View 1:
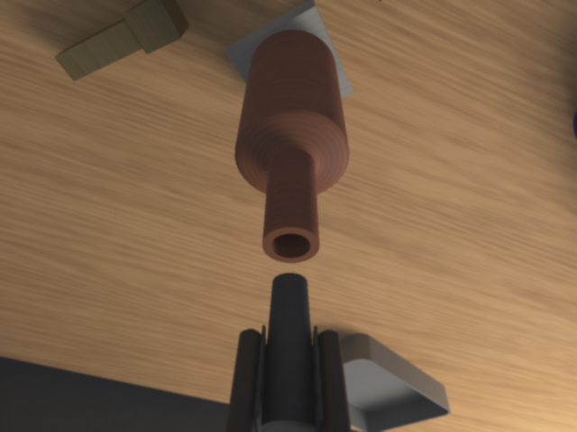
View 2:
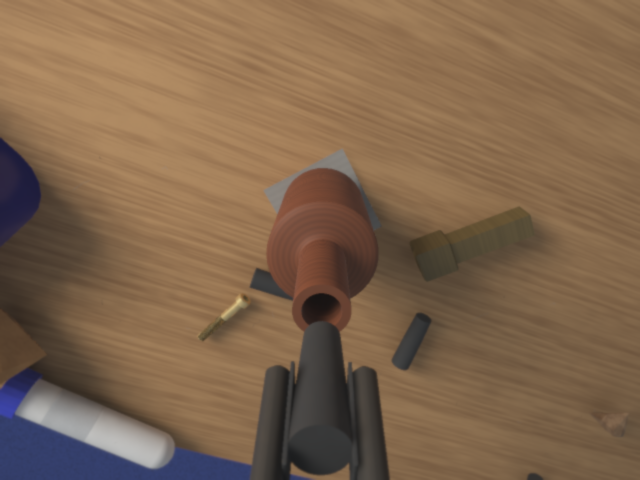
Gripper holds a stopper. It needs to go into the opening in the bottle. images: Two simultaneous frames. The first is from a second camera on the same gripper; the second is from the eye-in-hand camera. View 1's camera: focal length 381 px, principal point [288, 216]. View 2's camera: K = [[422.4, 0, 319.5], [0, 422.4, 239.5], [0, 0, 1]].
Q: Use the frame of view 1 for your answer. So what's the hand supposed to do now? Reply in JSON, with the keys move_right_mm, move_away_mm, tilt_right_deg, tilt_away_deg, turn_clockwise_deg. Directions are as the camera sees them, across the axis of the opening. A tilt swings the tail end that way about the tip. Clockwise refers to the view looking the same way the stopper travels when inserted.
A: {"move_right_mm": 0.1, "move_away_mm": 0.3, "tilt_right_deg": 0, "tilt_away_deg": 0, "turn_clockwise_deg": 0}
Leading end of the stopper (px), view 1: [289, 282]
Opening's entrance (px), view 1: [290, 246]
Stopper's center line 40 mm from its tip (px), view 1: [288, 425]
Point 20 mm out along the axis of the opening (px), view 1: [290, 298]
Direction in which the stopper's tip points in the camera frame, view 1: [0.01, -0.73, 0.68]
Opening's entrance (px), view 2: [321, 311]
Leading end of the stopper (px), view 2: [321, 337]
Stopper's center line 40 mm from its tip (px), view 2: [320, 448]
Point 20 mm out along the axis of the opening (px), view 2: [321, 347]
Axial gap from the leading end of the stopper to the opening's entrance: 14.6 mm
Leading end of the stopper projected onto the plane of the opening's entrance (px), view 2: [322, 312]
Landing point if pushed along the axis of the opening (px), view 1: [290, 245]
